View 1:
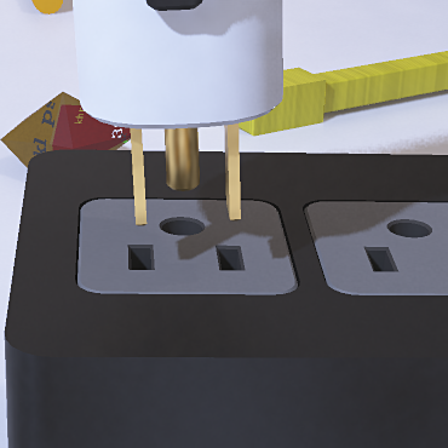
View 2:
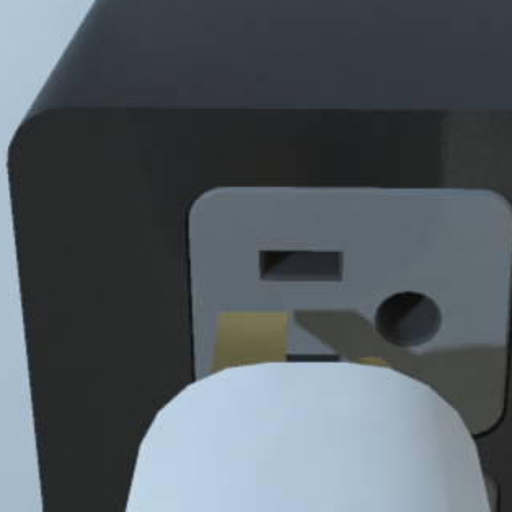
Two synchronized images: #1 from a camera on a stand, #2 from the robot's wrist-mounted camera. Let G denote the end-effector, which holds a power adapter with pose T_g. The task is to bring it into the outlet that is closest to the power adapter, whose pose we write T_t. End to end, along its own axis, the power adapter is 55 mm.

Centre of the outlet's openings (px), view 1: (184, 242)
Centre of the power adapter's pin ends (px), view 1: (185, 201)
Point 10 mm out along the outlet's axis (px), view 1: (186, 178)
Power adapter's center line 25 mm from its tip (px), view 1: (178, 26)
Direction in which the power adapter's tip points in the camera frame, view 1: [0.03, 0.90, 0.43]
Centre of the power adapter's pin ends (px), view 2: (308, 374)
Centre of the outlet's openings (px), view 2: (351, 318)
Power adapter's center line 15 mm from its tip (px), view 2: (308, 500)
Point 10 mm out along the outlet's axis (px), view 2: (353, 390)
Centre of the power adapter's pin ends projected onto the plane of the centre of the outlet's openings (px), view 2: (309, 316)
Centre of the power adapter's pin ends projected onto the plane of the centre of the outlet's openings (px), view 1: (183, 254)
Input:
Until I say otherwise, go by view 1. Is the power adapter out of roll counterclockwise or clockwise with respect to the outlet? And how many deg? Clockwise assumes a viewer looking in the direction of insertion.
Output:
0 deg
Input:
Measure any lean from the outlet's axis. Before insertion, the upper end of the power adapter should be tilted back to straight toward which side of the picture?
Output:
Right
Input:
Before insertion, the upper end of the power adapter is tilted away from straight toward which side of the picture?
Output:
Left
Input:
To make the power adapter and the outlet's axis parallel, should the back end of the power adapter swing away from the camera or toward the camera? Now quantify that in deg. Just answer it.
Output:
Toward, 1 deg
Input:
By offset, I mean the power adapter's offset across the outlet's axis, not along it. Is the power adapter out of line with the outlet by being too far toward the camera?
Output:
Yes
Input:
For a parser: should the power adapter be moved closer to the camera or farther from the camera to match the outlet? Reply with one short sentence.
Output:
It should be moved farther from the camera.
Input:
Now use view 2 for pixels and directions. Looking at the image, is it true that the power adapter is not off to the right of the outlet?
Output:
Yes
